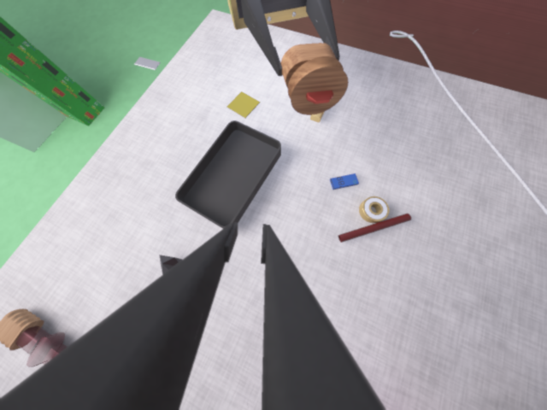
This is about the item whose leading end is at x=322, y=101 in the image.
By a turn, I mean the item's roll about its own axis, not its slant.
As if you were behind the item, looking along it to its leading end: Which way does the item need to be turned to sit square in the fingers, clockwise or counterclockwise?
clockwise
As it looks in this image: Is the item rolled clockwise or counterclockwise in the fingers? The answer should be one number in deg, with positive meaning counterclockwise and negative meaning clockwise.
-6
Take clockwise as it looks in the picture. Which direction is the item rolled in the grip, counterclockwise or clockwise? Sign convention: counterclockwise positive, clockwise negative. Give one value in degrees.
-6
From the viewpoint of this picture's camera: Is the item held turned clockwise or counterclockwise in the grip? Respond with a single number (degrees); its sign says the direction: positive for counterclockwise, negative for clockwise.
-6
